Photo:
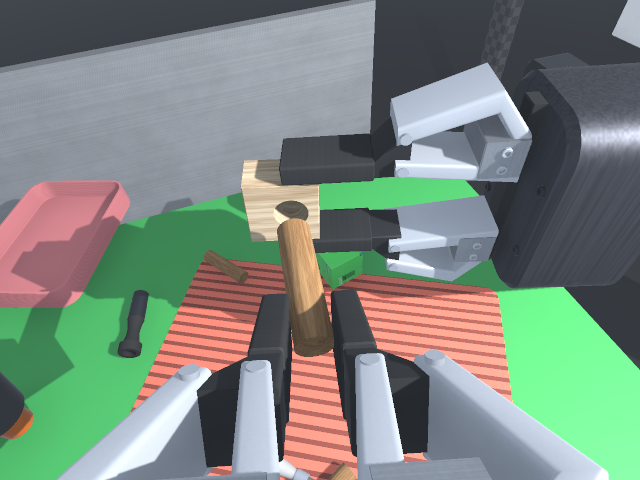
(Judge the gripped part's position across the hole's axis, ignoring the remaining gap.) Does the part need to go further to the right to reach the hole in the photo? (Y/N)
N

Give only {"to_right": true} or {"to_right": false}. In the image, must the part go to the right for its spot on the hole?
{"to_right": false}

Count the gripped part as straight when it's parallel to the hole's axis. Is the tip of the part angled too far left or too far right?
Too far left

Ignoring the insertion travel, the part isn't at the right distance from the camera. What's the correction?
Move it farther from the camera.

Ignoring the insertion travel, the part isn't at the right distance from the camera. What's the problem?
It's too close to the camera.
